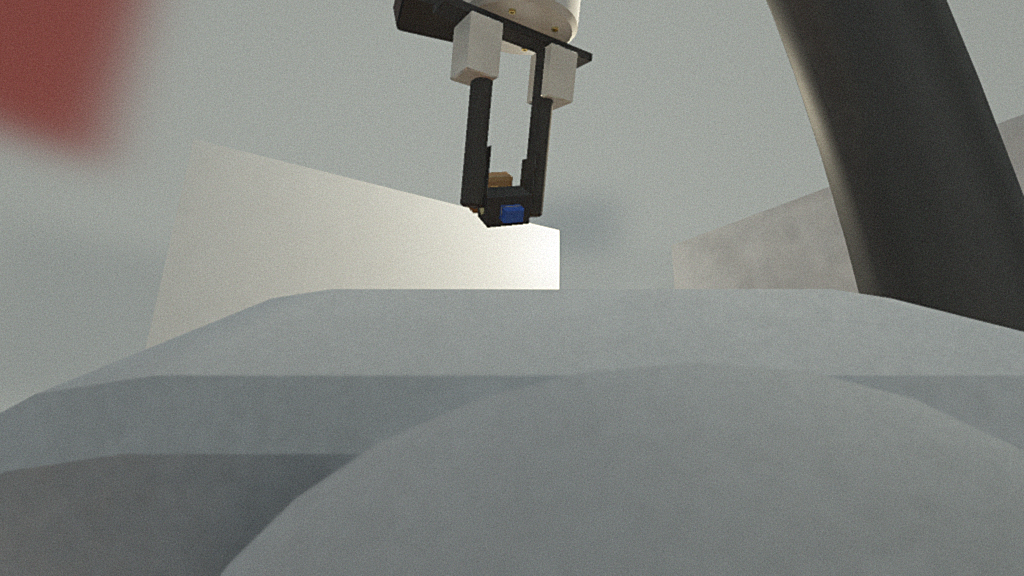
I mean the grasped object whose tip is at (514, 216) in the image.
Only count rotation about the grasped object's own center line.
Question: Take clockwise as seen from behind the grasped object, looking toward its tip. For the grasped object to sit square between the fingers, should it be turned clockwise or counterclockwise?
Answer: counterclockwise

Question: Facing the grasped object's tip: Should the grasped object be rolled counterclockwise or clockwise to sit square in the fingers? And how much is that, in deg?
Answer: 13.8° clockwise
